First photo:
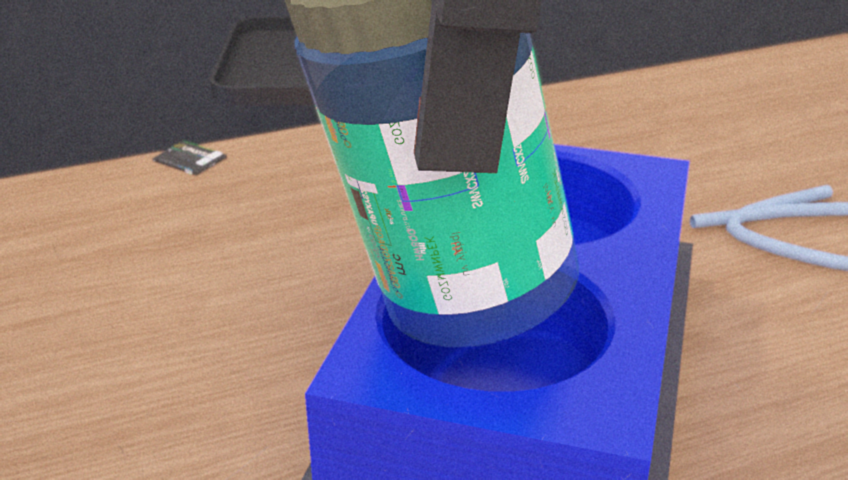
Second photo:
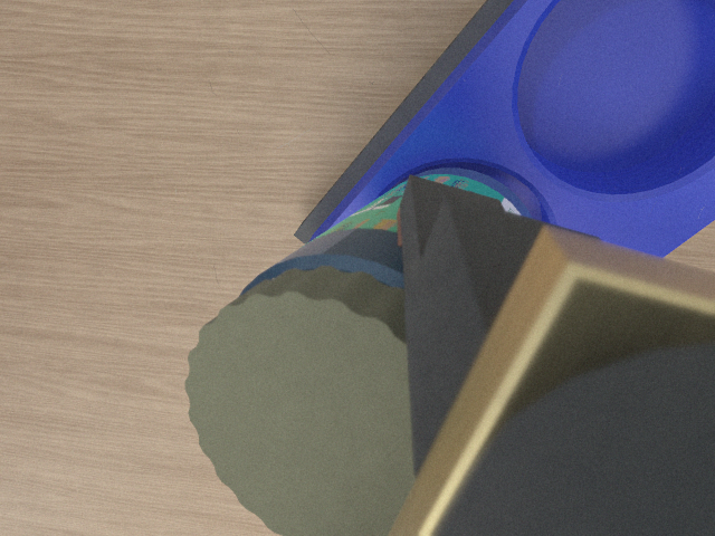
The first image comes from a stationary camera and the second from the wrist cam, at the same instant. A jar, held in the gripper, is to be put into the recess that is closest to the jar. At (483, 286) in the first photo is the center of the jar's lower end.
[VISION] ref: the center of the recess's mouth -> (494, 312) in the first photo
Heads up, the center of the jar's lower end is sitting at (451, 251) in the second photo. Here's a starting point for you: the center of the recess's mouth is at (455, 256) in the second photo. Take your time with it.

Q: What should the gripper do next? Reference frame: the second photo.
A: Tilt the jar's rear end 13° right and 6° away from the camera, pivoting on its leading end. Shift the jar 5 mm away from the camera. Then push it straight in.
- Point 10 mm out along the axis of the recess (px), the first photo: (495, 286)
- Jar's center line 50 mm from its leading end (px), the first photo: (444, 148)
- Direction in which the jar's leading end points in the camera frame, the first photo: [0.25, 0.81, 0.52]
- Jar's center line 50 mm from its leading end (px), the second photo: (410, 310)
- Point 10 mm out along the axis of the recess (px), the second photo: (455, 268)
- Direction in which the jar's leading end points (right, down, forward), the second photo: [0.39, -0.35, 0.85]
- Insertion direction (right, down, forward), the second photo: [0.16, -0.45, 0.88]
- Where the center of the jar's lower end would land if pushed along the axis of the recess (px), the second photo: (451, 243)
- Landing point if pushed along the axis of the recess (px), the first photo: (482, 305)
